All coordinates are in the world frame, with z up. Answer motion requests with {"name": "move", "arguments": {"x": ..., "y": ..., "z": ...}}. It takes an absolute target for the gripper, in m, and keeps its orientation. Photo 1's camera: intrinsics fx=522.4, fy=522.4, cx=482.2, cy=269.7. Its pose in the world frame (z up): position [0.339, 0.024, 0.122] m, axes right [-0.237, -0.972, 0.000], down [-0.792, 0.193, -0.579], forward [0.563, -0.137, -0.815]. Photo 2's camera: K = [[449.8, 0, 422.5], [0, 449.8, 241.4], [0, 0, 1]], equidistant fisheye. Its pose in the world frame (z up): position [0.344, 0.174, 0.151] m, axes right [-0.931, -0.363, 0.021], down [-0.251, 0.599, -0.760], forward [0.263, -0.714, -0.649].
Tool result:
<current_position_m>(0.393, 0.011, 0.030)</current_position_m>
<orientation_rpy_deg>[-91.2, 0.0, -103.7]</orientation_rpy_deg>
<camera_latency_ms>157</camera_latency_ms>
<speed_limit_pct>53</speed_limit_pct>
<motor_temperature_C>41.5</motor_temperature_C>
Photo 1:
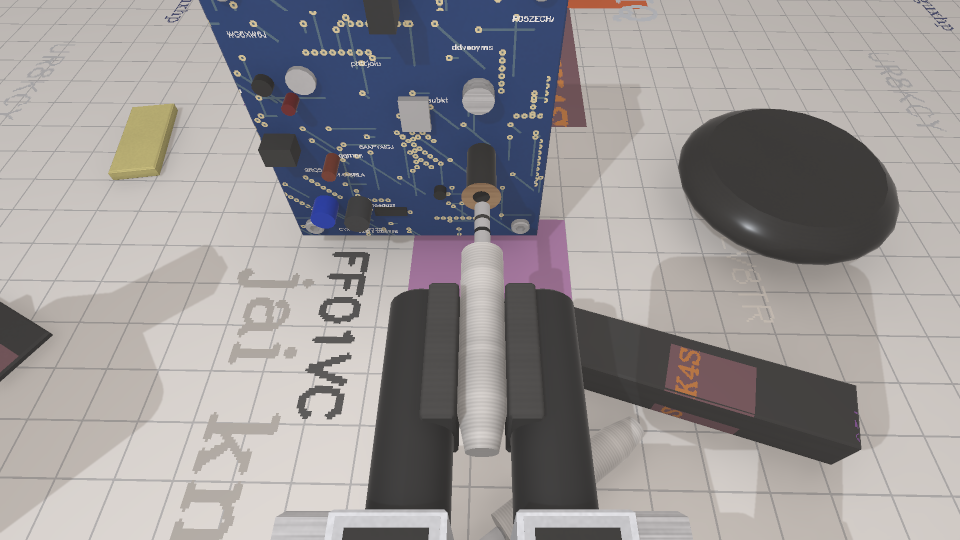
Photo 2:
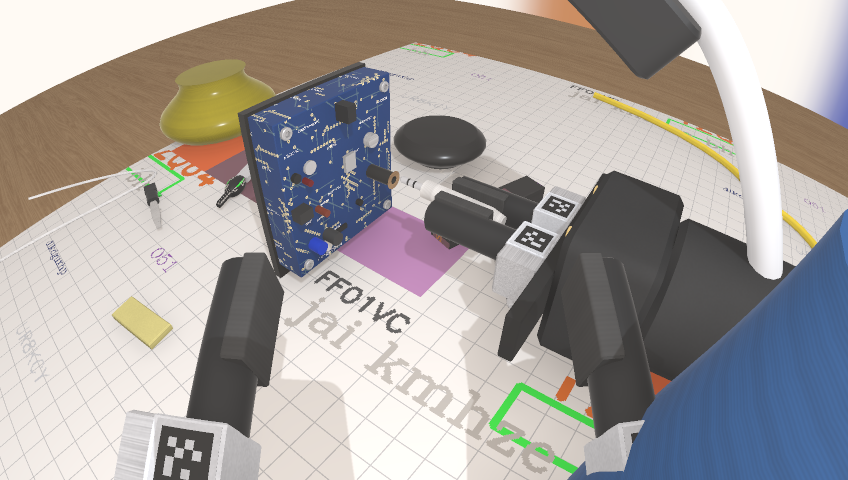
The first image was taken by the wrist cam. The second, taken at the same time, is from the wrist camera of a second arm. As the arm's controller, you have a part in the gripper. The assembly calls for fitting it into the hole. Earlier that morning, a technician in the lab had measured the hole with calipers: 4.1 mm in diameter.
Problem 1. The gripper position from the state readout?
(0.393, 0.011, 0.030)

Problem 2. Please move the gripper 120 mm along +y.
{"name": "move", "arguments": {"x": 0.393, "y": 0.131, "z": 0.030}}
